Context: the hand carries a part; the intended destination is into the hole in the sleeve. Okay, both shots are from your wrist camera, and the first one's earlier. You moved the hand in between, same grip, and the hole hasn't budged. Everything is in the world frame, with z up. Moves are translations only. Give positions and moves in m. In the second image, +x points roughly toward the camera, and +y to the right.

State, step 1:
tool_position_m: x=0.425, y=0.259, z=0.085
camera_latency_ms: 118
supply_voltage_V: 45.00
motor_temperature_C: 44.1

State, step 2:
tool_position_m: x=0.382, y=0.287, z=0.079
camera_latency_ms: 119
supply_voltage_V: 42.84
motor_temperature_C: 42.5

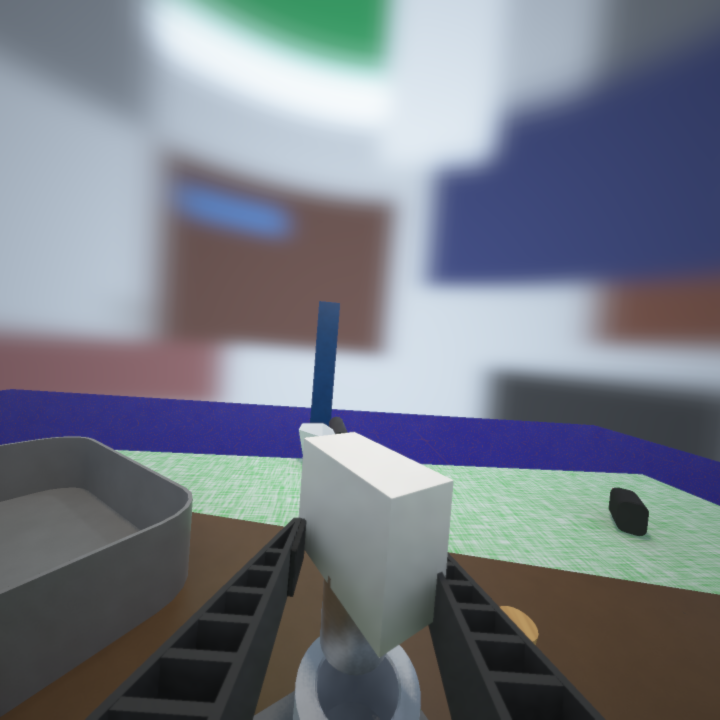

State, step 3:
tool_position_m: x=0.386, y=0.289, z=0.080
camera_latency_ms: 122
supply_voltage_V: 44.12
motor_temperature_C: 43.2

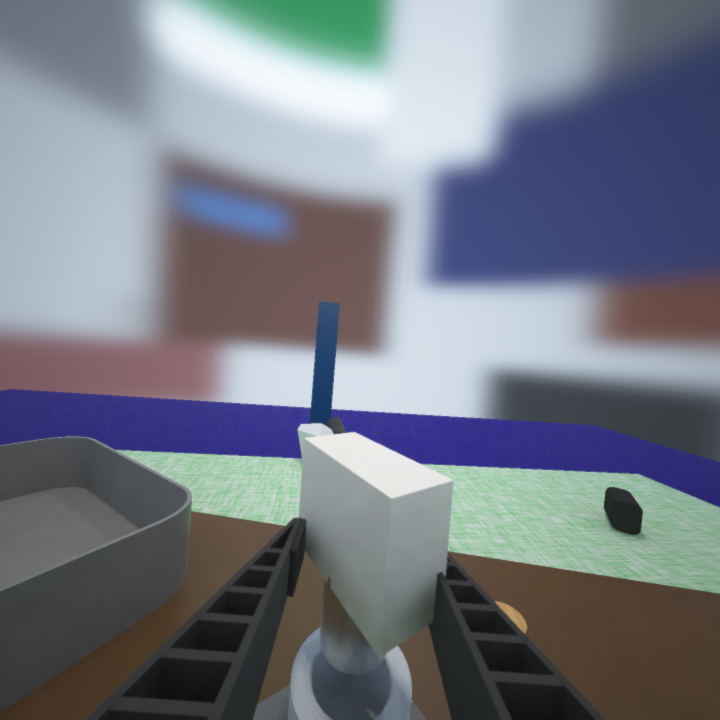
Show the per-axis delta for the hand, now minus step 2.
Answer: x=0.004, y=0.002, z=0.001

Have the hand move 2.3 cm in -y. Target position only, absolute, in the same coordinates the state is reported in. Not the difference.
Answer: x=0.386, y=0.266, z=0.080

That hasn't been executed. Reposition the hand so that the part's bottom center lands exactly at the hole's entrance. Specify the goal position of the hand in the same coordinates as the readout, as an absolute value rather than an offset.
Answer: x=0.387, y=0.289, z=0.068
